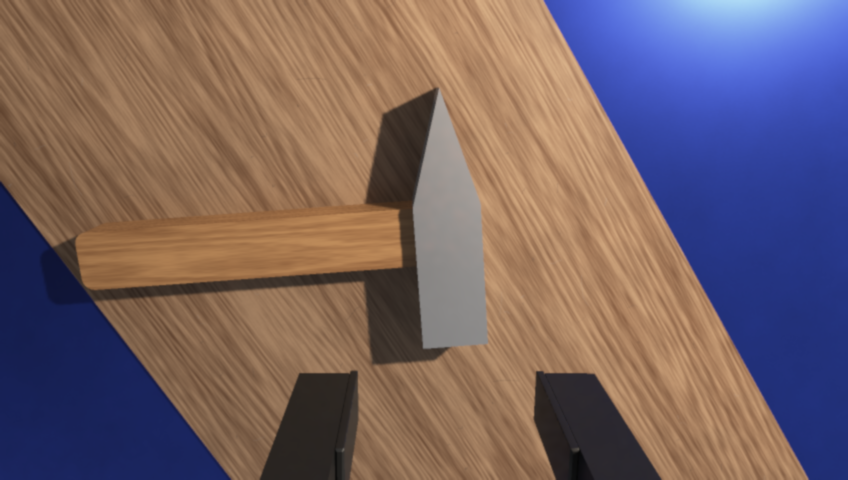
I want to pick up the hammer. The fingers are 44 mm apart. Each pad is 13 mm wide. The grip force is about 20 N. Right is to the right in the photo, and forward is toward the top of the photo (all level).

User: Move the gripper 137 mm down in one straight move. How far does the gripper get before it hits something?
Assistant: All the way

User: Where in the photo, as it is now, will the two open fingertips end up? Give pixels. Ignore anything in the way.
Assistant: [380, 257] and [479, 258]

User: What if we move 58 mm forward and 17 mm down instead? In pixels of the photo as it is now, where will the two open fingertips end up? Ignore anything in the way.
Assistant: [358, 153] and [530, 155]

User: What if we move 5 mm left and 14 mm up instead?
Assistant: [333, 422] and [525, 422]

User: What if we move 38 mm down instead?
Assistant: [367, 339] and [512, 339]
